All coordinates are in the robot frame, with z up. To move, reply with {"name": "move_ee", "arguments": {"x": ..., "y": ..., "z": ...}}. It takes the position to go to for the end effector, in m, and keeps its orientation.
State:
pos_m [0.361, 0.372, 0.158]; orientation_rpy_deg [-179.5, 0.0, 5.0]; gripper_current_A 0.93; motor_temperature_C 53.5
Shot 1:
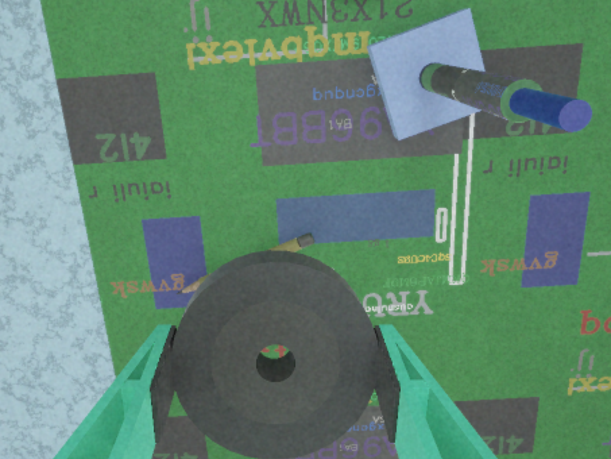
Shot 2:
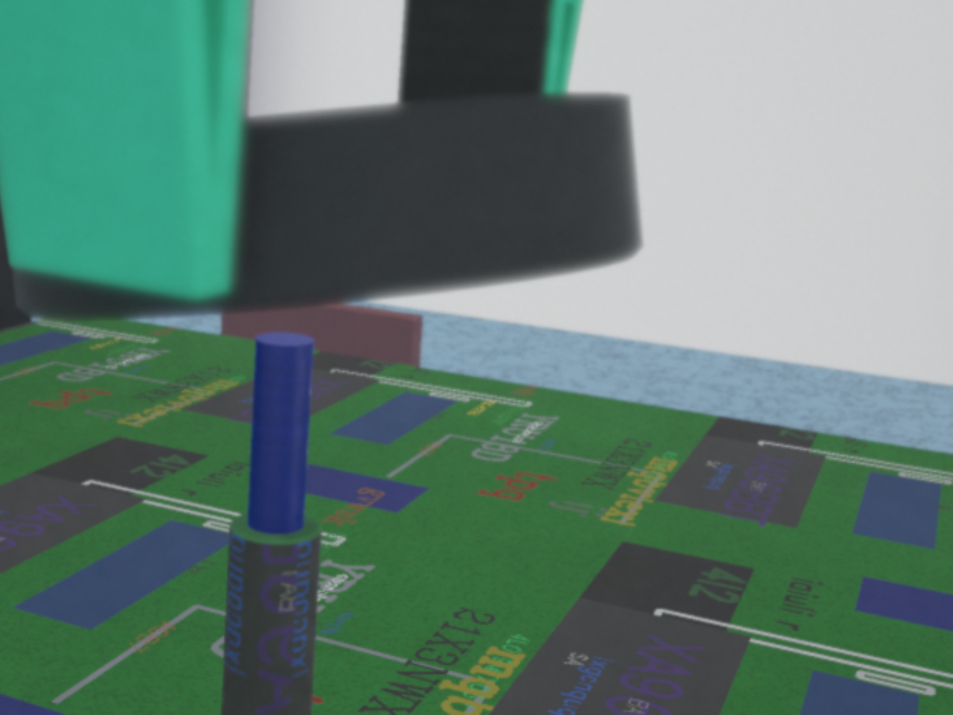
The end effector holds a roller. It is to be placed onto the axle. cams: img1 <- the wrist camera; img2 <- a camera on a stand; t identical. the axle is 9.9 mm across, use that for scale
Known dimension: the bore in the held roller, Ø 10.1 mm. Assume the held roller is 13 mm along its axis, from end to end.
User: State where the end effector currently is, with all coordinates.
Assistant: [0.361, 0.372, 0.158]

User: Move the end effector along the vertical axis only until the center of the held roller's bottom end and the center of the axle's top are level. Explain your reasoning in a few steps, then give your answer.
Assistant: Now at [0.361, 0.372, 0.158]
Move by [0.000, 0.000, -0.030]
x: 0.361 + 0.000 = 0.361
y: 0.372 + 0.000 = 0.372
z: 0.158 - 0.030 = 0.128
Answer: {"name": "move_ee", "arguments": {"x": 0.361, "y": 0.372, "z": 0.128}}
